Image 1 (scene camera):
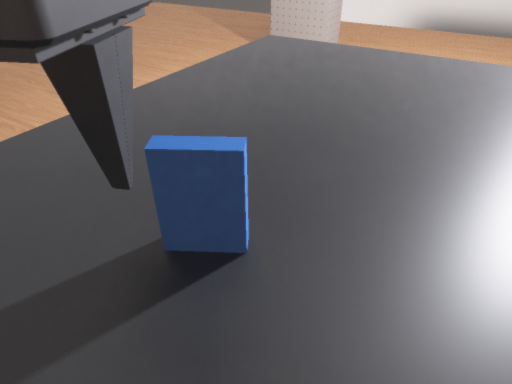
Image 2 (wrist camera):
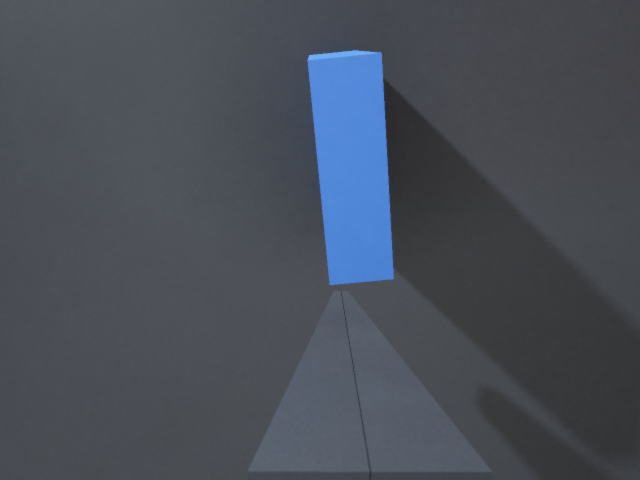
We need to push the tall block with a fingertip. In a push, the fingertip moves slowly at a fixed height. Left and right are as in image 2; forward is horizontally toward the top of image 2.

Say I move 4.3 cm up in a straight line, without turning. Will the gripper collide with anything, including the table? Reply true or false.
false
